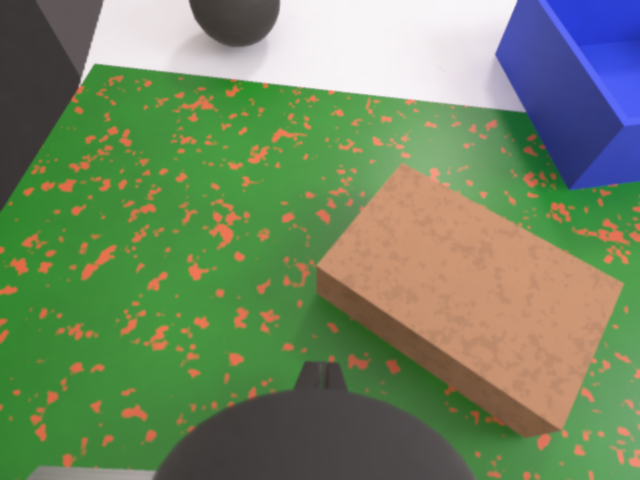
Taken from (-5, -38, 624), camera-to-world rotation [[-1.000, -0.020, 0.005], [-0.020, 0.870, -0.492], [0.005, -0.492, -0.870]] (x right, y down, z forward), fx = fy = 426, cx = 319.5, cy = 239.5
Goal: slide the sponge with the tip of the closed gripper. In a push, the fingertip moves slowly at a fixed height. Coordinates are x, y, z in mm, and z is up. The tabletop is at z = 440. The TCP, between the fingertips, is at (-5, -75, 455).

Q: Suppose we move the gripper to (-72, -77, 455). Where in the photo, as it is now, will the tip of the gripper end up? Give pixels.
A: (493, 368)

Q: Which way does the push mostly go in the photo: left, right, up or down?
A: right

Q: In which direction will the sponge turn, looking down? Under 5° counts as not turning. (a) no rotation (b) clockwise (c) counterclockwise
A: c
